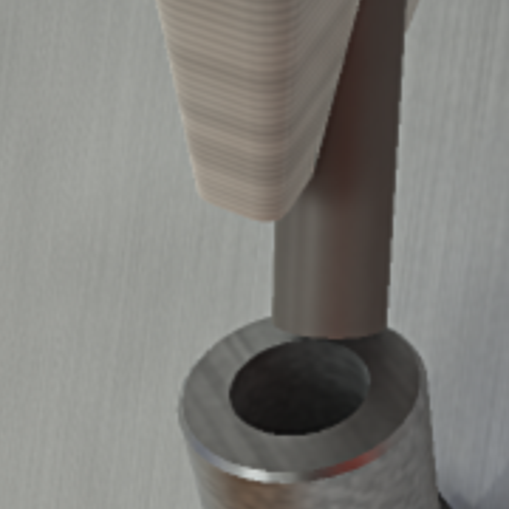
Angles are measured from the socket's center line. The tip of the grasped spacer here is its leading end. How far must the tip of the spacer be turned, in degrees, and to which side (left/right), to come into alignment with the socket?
11 degrees, right
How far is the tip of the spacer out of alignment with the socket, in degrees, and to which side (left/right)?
11 degrees, left
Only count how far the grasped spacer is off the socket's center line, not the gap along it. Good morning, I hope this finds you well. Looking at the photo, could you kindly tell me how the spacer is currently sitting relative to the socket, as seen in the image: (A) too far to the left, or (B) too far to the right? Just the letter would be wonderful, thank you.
B
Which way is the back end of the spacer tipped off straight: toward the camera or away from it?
The back end is tipped away from the camera.
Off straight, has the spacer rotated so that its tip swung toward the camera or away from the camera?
Toward the camera
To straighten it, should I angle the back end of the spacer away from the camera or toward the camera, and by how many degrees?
Toward the camera, 23 degrees
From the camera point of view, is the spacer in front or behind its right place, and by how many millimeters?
Behind, 3.3 mm
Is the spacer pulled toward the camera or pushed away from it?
pushed
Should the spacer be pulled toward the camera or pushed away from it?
pulled
